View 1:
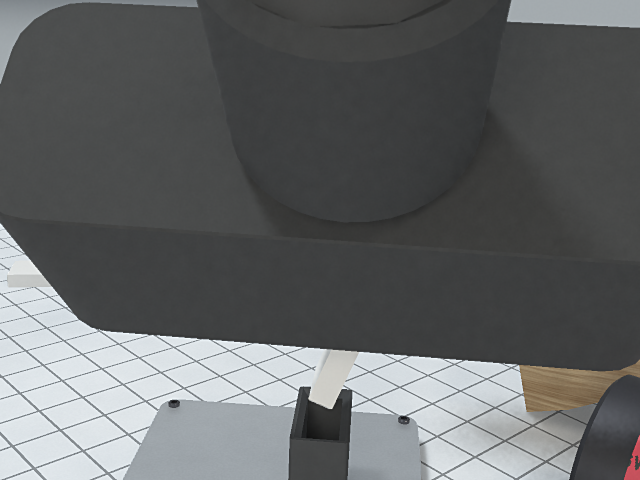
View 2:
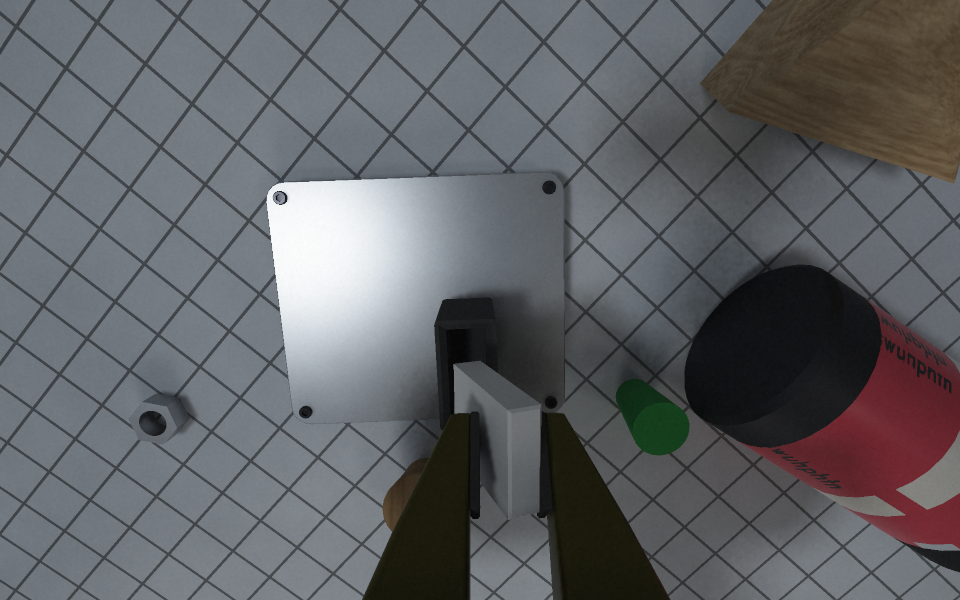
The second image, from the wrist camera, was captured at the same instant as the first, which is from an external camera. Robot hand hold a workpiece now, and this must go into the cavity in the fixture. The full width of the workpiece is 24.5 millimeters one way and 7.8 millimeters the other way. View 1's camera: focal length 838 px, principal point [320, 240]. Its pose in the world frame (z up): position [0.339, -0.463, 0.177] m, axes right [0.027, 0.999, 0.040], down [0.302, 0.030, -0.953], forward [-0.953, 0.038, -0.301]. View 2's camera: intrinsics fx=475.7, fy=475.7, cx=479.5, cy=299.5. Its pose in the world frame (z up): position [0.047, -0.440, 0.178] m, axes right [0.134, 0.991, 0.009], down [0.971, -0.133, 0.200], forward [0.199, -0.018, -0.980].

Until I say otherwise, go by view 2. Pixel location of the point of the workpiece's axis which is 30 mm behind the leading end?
[512, 450]
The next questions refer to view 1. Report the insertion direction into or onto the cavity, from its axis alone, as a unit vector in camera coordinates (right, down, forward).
[-0.04, 0.95, 0.30]
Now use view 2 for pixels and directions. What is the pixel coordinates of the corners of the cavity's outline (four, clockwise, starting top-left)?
[445, 331], [485, 329], [488, 419], [450, 420]
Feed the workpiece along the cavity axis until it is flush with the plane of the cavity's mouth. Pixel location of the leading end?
[467, 389]
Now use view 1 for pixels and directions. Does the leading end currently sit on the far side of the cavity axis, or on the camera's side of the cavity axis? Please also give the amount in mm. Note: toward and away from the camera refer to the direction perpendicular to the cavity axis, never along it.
camera's side, 4.1 mm
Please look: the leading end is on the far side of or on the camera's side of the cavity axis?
camera's side
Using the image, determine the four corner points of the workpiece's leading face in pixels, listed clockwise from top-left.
[317, 369], [335, 377], [329, 409], [309, 400]
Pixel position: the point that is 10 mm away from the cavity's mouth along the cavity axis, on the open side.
[324, 385]
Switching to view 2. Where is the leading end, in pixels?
[467, 403]
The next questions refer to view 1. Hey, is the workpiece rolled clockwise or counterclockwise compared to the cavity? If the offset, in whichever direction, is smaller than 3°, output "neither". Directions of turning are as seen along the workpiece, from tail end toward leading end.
neither
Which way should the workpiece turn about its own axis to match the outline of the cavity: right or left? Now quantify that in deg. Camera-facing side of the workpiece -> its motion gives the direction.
right, 2°
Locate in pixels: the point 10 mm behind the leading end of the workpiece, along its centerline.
[335, 361]
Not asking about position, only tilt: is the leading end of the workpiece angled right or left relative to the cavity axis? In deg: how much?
left, 21°
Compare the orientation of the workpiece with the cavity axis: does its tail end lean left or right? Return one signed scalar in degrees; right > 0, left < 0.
21
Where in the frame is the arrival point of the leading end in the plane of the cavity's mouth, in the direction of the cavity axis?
[321, 419]
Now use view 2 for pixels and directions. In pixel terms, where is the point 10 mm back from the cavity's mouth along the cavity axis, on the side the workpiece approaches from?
[467, 388]
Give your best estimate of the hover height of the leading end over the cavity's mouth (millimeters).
10.9 mm
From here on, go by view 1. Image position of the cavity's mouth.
[322, 412]
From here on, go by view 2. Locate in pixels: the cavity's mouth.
[467, 376]
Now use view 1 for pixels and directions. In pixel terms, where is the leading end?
[323, 388]
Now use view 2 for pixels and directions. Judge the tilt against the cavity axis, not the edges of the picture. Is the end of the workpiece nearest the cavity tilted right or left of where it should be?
left
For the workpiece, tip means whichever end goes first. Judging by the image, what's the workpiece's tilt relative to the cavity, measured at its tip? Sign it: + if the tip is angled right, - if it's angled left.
-20°
